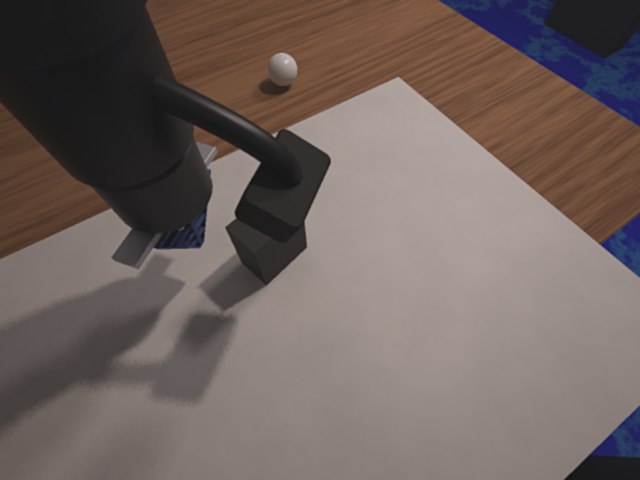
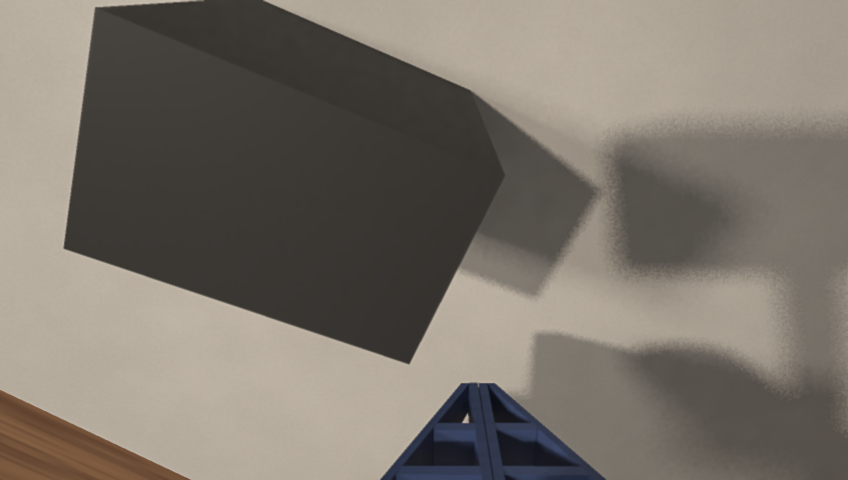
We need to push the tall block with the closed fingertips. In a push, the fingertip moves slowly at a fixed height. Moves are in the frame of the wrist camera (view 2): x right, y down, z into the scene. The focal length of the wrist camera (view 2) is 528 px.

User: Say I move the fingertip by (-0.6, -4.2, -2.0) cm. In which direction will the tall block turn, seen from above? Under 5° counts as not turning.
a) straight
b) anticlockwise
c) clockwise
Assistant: b

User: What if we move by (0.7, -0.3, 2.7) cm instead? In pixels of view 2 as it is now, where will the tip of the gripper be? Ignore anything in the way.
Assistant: (495, 354)

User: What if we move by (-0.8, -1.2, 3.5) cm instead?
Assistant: (436, 314)

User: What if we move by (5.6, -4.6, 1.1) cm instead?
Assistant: (719, 177)

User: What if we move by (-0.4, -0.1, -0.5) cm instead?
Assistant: (459, 398)
